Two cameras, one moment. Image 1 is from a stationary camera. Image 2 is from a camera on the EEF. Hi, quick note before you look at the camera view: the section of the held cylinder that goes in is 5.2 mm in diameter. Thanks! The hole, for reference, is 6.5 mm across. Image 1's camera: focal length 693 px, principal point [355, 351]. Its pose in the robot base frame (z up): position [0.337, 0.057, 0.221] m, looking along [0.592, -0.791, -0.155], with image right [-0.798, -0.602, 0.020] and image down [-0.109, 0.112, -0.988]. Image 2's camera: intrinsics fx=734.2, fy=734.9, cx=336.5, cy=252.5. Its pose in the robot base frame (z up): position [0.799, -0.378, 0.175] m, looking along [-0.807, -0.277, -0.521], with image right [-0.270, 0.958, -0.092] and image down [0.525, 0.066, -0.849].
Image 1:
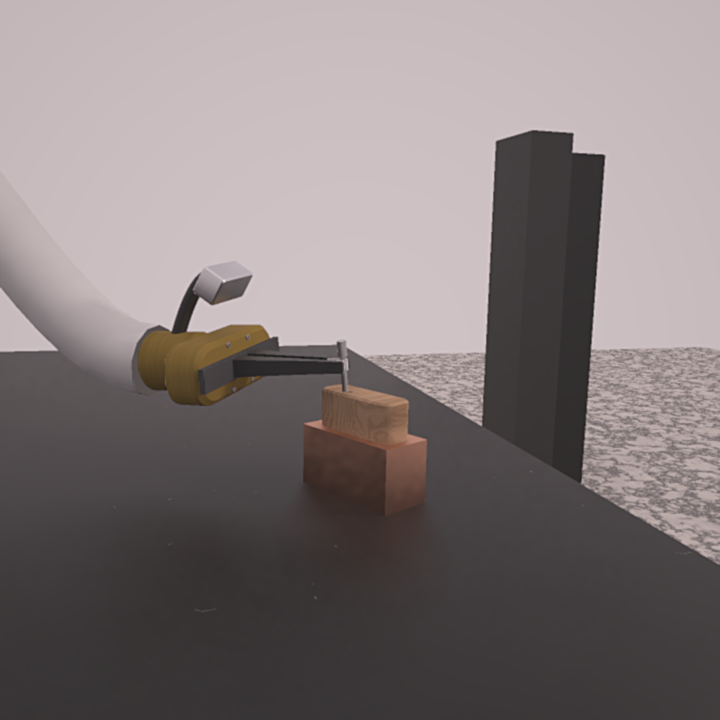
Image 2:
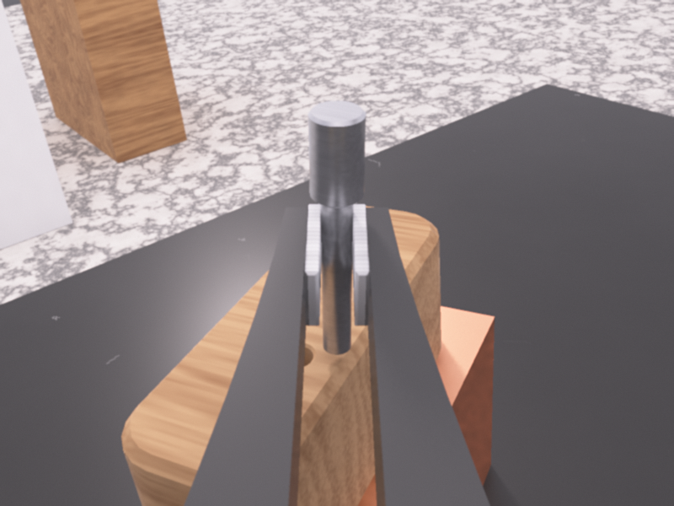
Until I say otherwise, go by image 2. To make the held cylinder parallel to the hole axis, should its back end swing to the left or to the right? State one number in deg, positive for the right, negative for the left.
-5
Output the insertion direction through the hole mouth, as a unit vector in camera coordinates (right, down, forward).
[0.09, 0.85, 0.52]
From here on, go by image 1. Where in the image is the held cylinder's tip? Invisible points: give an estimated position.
[345, 391]
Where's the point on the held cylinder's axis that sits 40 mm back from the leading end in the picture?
[341, 346]
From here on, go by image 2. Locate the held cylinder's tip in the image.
[336, 345]
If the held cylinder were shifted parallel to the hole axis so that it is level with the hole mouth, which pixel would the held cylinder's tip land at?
[338, 353]
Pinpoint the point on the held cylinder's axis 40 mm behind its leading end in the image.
[336, 144]
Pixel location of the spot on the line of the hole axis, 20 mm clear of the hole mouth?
[281, 263]
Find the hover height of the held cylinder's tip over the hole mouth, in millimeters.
2.0 mm
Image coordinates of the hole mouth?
[295, 355]
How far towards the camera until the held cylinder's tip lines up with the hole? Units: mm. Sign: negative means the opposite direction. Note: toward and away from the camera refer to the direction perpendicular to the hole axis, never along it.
-1.3
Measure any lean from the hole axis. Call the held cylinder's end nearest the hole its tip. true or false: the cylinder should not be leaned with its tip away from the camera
true
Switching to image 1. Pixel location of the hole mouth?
[348, 391]
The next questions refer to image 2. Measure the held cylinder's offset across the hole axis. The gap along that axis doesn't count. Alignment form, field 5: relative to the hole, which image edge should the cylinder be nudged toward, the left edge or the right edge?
Left edge
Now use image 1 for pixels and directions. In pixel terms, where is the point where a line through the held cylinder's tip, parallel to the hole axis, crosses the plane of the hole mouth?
[345, 393]
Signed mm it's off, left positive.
3.3 mm
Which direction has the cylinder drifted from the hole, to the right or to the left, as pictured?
It has drifted to the left.
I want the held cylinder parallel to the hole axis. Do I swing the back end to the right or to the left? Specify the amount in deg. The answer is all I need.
Right, 5°
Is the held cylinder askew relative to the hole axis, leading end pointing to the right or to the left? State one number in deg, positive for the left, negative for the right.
-5
